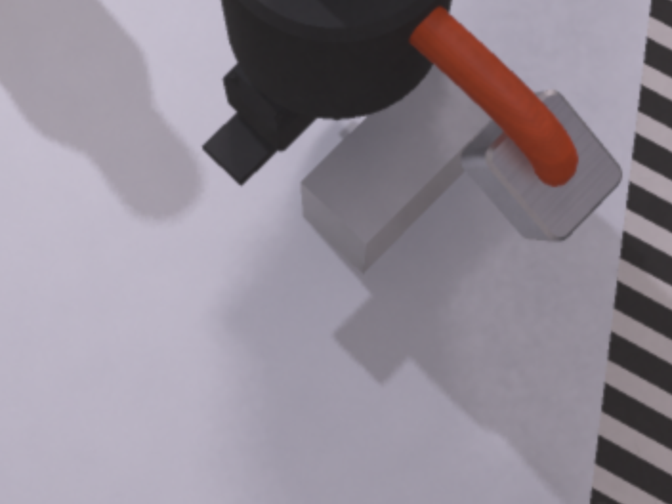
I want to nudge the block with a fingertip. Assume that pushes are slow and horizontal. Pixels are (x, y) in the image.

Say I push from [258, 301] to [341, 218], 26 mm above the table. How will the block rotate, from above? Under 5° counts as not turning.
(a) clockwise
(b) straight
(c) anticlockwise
b
